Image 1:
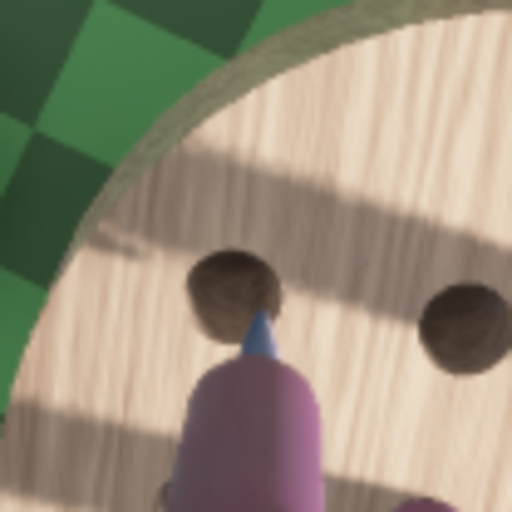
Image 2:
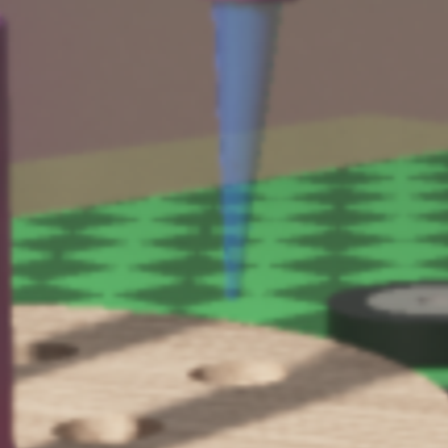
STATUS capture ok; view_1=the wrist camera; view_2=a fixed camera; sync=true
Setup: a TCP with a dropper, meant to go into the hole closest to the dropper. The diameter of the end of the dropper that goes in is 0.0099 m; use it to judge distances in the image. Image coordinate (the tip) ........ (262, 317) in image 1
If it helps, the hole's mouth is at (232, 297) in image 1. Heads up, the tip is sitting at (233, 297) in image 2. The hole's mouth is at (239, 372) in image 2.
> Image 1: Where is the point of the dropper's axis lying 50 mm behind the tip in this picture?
(251, 436)
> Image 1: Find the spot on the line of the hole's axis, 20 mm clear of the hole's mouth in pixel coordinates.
(230, 341)
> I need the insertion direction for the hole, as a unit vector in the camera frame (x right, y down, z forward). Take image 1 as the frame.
[0.00, -0.33, 0.94]
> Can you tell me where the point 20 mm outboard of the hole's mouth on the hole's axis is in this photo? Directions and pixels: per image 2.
(238, 237)
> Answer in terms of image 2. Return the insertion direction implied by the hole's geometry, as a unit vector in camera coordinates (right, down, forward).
[0.00, 1.00, 0.10]
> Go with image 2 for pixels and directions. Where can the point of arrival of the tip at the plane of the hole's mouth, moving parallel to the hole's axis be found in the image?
(234, 379)
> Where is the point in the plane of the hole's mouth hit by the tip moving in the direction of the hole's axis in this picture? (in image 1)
(261, 292)
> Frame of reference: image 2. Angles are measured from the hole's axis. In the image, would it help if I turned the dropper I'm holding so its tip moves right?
Yes
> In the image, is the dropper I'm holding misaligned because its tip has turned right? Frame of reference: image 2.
No
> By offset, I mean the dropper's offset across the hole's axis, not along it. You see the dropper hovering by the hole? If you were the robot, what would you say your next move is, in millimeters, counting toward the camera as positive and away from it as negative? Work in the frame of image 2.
-4.5 mm
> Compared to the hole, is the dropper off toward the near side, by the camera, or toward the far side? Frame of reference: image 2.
Toward the near side, 4.5 mm.
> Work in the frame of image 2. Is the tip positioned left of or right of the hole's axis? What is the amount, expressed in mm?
left, 0.8 mm
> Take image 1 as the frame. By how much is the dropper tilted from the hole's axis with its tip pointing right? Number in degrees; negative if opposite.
2
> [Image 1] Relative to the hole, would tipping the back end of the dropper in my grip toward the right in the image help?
Yes
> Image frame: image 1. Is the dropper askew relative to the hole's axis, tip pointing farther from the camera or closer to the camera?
farther
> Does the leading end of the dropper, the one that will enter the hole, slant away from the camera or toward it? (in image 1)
away
